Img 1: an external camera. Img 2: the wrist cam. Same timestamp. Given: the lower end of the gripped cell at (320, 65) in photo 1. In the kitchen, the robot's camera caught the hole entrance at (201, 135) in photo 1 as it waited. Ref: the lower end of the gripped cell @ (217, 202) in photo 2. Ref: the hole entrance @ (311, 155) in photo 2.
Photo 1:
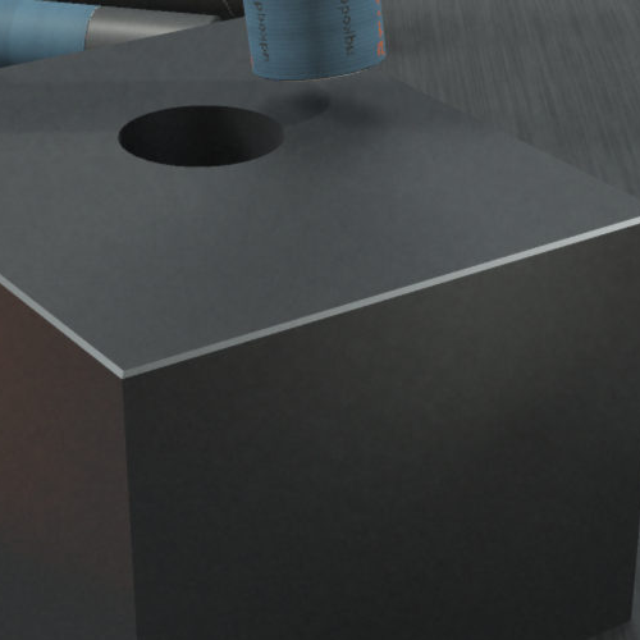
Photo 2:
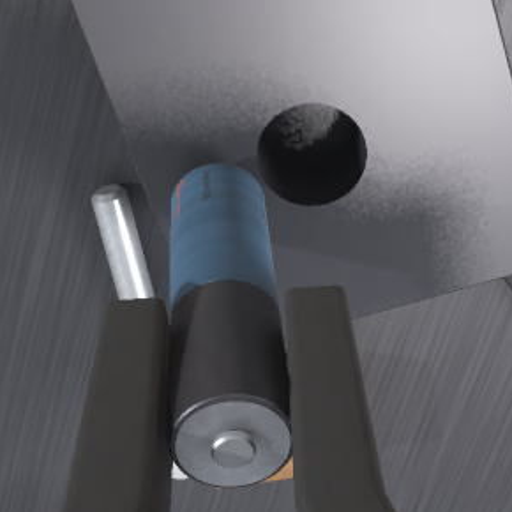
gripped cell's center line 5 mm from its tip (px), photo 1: (314, 19)
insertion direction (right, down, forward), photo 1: [-0.01, 0.86, 0.52]
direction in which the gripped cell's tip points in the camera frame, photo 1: [0.11, 0.91, 0.41]
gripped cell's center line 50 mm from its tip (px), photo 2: (233, 445)
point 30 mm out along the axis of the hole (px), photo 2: (319, 241)
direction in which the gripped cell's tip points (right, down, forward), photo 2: [-0.07, -0.47, 0.88]
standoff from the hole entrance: 3.9 mm
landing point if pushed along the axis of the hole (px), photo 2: (219, 192)
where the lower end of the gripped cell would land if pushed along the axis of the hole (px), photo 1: (320, 100)
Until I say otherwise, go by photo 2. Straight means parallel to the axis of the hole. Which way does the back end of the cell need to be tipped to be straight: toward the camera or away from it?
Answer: The back end needs to be tipped toward the camera.
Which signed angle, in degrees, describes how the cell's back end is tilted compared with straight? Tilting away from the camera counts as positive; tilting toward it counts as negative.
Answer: +9°
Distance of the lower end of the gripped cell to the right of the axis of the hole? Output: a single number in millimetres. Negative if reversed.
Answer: -14.4
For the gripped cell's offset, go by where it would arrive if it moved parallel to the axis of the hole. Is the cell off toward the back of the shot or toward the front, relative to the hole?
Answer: Toward the back
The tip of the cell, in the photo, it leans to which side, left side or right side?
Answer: left
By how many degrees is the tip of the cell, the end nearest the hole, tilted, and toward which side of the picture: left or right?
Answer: 5° to the left
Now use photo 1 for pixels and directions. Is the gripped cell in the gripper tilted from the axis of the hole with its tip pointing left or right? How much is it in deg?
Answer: right, 7 deg
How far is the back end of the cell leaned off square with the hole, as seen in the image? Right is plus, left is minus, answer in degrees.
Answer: -7°
